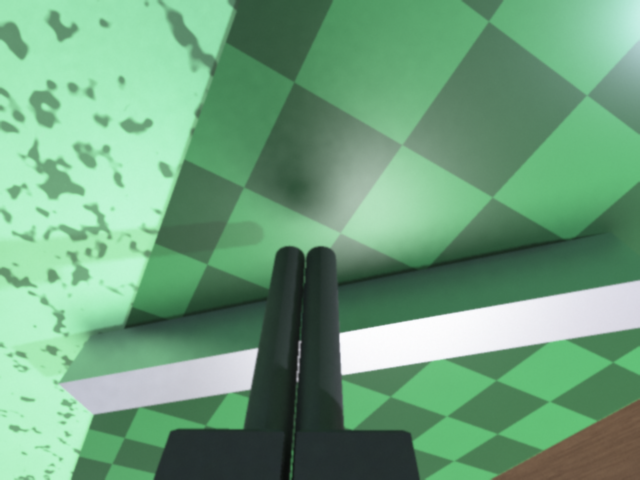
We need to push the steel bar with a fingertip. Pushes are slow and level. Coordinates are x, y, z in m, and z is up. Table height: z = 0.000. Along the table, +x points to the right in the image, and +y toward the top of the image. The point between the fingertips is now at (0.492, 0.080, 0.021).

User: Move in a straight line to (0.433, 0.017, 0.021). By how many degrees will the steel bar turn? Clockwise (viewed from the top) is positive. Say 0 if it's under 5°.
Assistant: -8
